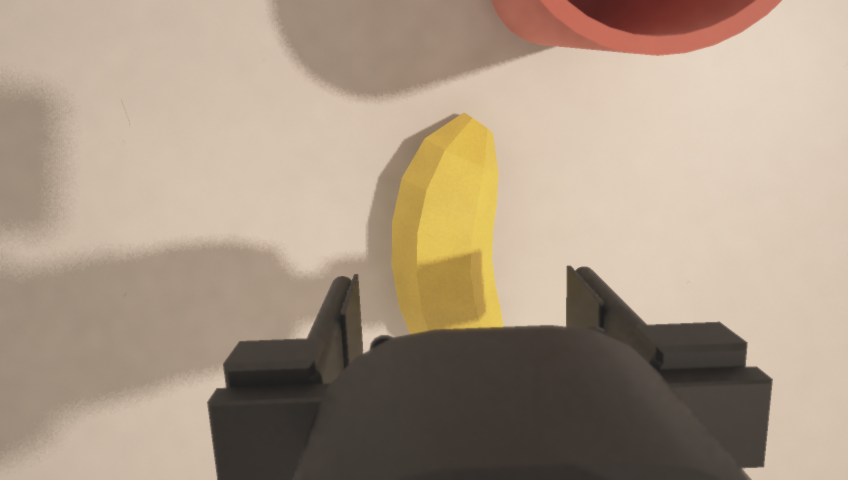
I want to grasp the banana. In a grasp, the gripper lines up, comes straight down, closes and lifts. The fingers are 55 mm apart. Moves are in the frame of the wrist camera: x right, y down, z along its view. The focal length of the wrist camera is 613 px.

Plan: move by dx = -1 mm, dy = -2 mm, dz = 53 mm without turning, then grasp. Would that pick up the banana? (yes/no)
yes

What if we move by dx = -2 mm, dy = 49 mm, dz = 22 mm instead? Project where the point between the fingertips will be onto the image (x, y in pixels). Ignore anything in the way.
(452, 461)

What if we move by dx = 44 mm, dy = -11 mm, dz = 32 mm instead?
(594, 263)

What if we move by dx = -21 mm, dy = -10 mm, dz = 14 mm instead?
(387, 268)

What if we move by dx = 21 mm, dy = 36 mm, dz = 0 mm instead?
(541, 443)

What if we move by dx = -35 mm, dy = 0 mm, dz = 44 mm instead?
(352, 294)

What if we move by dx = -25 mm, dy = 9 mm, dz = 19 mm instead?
(376, 333)

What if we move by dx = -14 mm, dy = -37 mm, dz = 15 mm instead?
(412, 176)
